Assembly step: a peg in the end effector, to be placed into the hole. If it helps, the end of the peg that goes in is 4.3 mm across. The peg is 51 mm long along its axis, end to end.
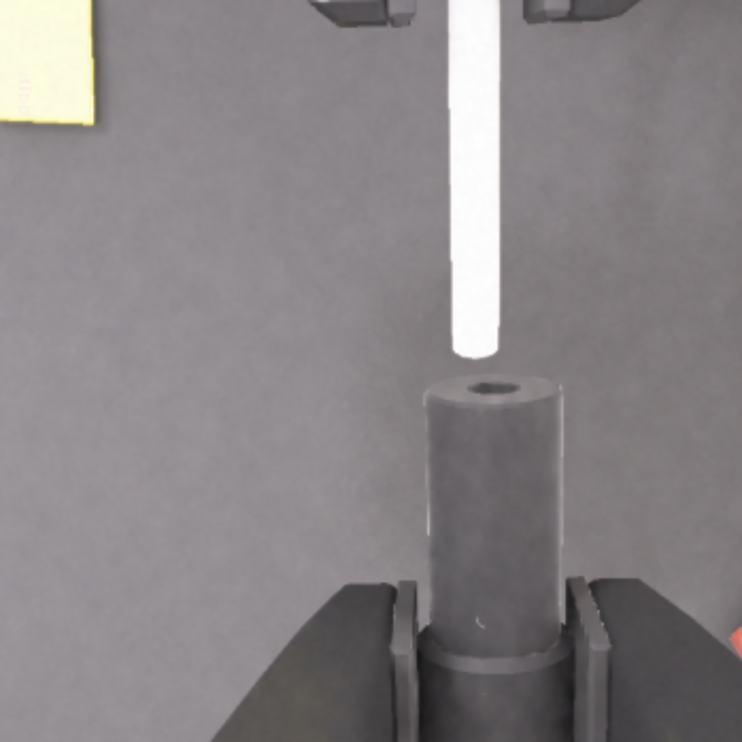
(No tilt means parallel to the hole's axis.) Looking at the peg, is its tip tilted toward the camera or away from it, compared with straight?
away
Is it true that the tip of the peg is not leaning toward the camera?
Yes
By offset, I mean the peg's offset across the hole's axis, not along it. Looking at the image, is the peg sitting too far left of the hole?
Yes
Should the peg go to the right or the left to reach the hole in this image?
The right
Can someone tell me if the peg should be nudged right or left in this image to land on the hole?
It should be nudged right.
